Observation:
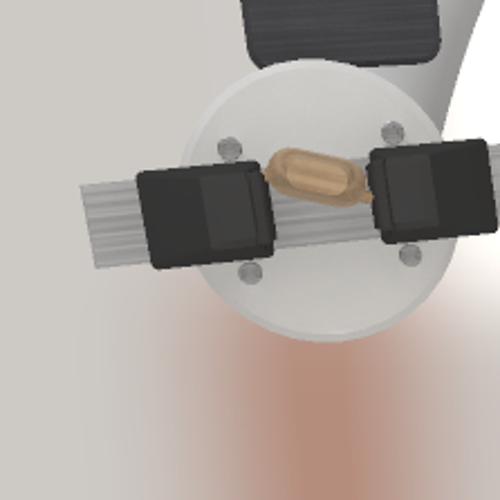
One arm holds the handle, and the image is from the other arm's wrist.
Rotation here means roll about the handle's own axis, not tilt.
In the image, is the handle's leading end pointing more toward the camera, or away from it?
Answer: toward
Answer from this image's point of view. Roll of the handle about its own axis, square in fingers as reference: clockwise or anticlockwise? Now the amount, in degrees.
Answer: clockwise, 18°
